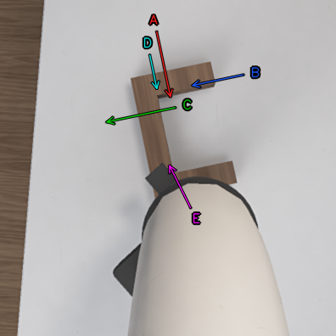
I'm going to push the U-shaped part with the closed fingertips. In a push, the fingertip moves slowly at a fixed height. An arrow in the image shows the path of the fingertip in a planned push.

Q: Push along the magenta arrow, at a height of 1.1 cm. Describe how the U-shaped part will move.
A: It slides, and turns clockwise by about 10° (seen from above).
